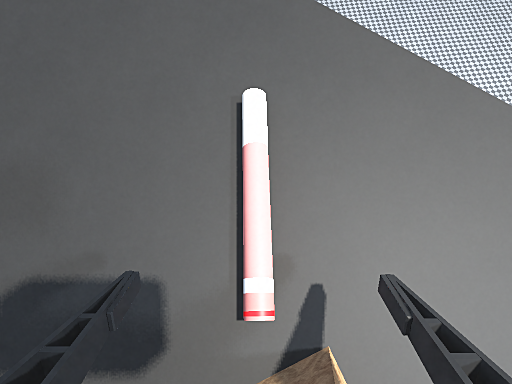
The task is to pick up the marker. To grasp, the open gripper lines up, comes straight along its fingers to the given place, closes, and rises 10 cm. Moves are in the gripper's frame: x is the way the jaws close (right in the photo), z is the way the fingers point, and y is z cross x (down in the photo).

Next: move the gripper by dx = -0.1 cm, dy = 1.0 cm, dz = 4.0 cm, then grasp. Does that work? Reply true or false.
true

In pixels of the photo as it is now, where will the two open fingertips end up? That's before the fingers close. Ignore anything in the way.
[167, 250] and [347, 253]

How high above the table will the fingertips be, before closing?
1.0 cm
